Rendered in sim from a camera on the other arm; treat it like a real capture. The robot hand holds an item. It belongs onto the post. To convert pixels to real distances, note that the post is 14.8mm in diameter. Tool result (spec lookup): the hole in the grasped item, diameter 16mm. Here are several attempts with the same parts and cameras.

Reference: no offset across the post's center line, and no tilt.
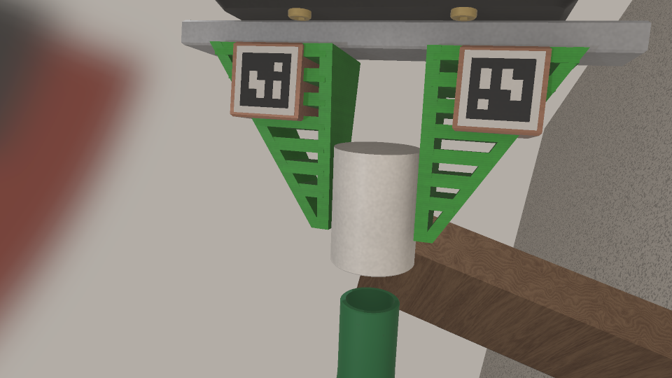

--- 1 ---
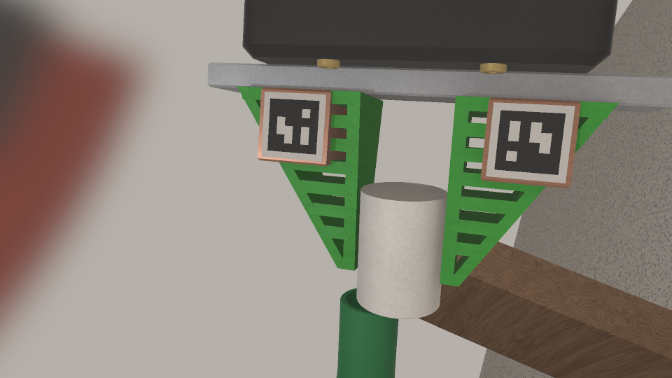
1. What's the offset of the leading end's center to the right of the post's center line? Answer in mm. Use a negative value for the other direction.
6.8
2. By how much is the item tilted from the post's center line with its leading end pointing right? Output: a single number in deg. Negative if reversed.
0.6
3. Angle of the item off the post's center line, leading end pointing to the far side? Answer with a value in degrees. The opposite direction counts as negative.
-0.5
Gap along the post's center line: 0.4 mm

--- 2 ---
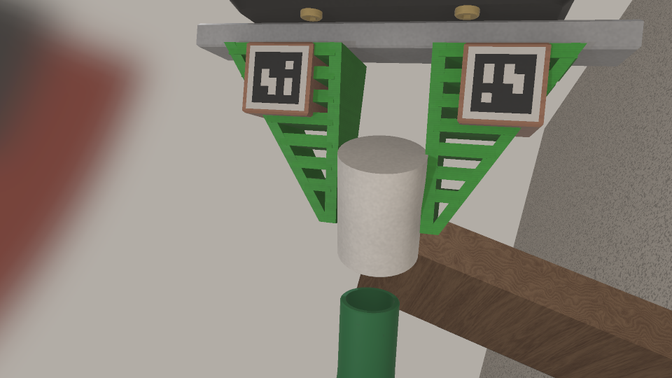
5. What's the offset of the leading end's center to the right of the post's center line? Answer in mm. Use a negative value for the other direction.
1.2
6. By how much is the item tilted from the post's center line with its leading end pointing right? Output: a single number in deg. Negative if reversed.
0.3
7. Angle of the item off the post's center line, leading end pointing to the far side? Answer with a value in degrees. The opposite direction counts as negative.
16.2
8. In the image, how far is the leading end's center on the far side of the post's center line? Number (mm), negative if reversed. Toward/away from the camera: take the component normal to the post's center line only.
5.4
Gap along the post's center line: 10.6 mm

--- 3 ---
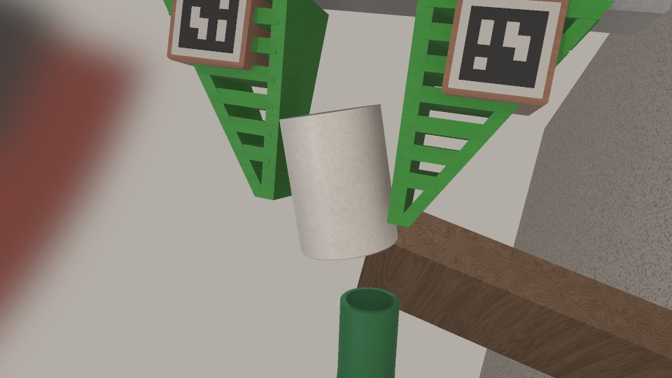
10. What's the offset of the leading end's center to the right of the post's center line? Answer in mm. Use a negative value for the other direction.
-5.3
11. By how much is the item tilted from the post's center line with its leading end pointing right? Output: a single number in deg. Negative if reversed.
10.5
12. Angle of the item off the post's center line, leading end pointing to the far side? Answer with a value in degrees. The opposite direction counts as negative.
-2.6
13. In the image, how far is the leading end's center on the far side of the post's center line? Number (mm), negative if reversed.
-15.2
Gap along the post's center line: 19.7 mm

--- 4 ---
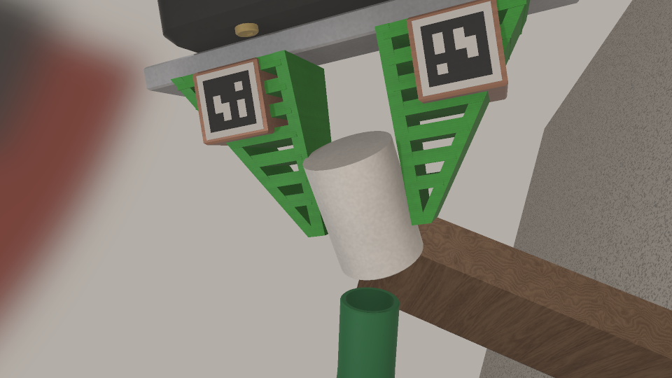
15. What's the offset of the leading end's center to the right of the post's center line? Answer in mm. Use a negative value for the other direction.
2.2
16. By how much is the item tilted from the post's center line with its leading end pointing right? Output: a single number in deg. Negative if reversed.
18.9
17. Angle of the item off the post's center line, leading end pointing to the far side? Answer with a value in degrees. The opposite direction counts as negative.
11.1
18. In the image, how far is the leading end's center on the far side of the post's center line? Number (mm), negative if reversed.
-1.7
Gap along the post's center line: 12.6 mm

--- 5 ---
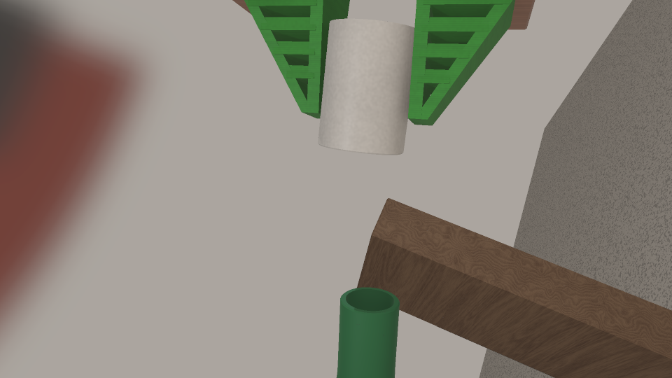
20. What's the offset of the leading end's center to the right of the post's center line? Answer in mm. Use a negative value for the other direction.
-4.1
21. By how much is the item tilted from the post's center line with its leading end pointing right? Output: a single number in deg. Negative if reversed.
-3.9
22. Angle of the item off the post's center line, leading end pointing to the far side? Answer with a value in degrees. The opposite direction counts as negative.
-2.6
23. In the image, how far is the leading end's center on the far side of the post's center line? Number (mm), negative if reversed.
2.7
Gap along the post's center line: 37.3 mm

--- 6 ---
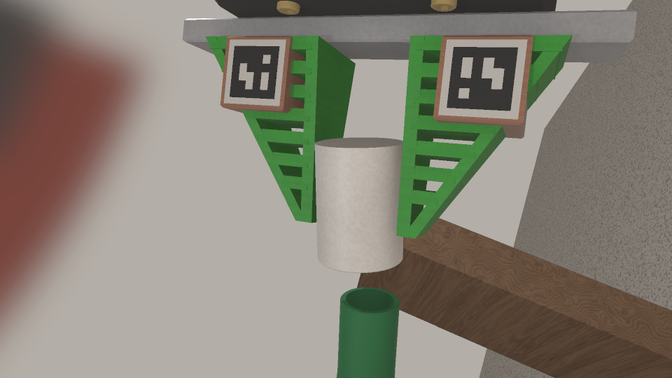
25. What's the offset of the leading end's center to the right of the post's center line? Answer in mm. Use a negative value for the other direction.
-2.9
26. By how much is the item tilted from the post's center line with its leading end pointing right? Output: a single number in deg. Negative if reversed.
2.9
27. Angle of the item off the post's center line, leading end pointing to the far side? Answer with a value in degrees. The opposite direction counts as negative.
-0.8
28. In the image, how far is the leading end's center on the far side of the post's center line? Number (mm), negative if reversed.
-1.9
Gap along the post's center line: 11.7 mm
